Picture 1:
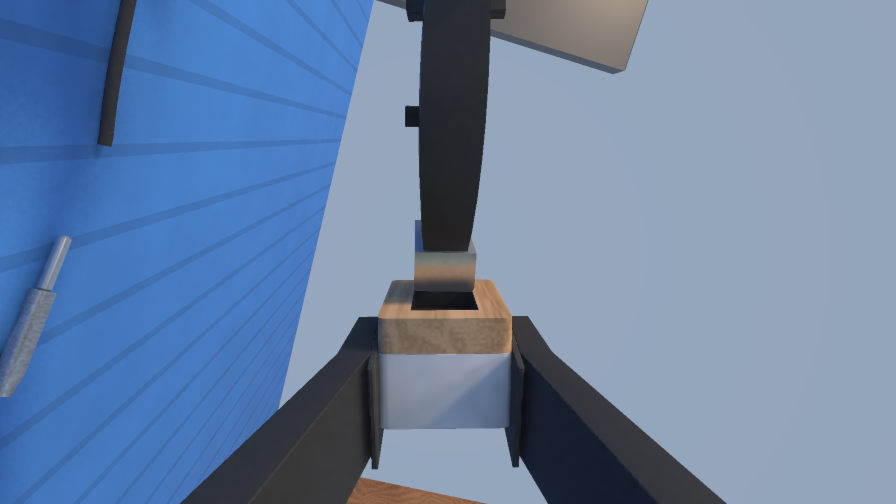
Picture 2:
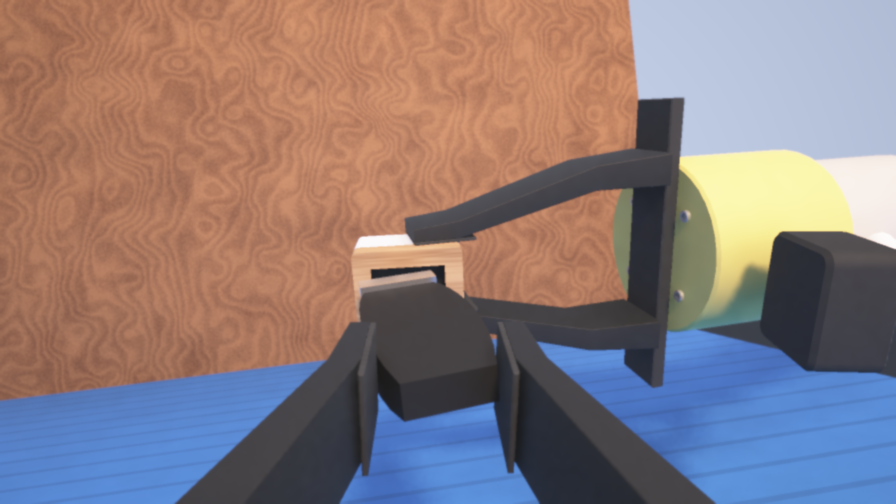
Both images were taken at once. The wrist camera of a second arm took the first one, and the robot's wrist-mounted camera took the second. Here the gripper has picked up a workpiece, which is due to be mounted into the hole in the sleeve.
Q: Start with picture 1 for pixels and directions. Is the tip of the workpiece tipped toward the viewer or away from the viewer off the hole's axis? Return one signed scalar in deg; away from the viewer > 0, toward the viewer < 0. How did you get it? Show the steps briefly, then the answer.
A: If it were straight, the workpiece would be seen about 80° from end-on
It's seen about 69° from end-on
Its back end leans 80 - 69 = 11° toward the viewer, so its tip points away from the viewer
So: 11
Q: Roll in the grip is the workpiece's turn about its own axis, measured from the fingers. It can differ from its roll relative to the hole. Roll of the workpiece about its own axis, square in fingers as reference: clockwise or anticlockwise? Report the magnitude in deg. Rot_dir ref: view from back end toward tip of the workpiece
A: Anticlockwise, 6°
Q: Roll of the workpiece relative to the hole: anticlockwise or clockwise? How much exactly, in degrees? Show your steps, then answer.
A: Across its tip, its midline runs from (415, 271) to (466, 272)
Matched to the hole, that would run from (415, 270) to (467, 272)
So it's rolled about 2° anticlockwise
So: Anticlockwise, 2°
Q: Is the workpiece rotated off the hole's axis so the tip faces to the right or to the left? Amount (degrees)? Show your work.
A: Tip at (441, 271)
50 mm back along its center line: (450, 58)
If it were straight, that would be at (441, 63)
The difference has a component of 9.1 px to the right
At about 4.4 px/mm, that's 9.1 / 4.4 = 2.1 mm
Its back end leans asin(2.1 / 50) = 2° that way, so its tip points to the left
So: Left, 2°
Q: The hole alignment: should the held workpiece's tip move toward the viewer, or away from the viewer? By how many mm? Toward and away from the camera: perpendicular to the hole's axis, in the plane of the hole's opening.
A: Toward, 4.5 mm
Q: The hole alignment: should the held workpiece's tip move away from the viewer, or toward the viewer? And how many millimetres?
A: Toward, 4.5 mm
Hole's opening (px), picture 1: (443, 296)
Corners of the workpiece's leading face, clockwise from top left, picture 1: (415, 254), (462, 255), (472, 292), (415, 291)
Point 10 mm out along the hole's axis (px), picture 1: (443, 255)
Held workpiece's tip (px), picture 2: (396, 292)
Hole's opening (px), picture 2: (409, 286)
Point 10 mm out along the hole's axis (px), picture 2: (408, 295)
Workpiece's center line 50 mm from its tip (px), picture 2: (425, 345)
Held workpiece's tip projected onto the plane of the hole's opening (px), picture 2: (397, 288)
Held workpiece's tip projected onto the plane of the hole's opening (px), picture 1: (441, 292)
